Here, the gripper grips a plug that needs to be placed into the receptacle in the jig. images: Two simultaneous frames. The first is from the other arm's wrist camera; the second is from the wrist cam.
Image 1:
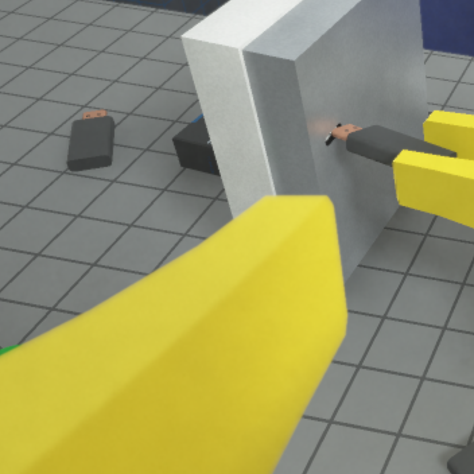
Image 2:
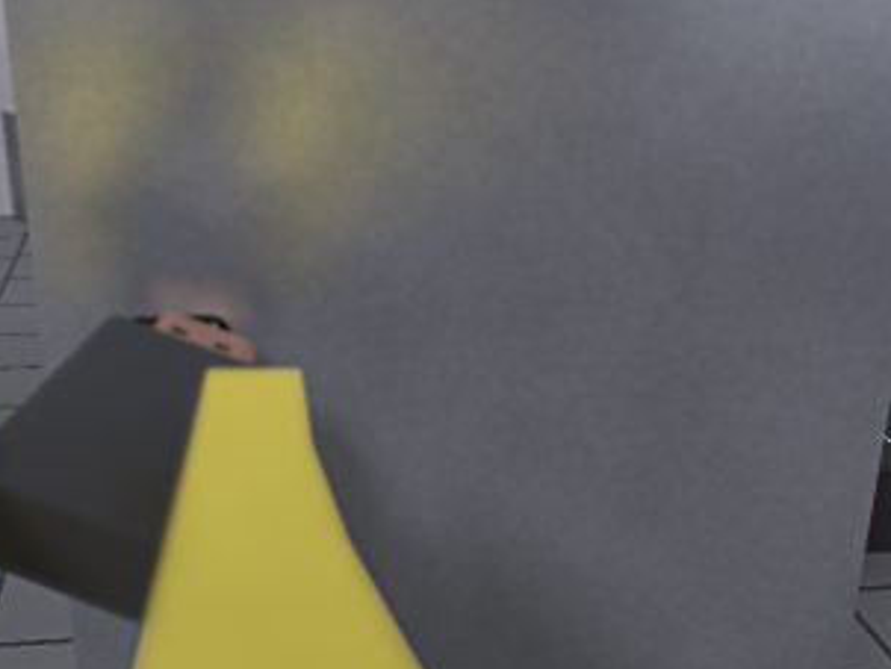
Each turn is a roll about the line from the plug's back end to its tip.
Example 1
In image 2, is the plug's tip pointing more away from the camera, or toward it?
away
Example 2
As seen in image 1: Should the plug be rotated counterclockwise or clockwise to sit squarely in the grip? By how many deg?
18° counterclockwise
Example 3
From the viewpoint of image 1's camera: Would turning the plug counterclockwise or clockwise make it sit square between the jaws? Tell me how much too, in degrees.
18° counterclockwise
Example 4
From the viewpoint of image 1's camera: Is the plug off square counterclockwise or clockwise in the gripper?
clockwise
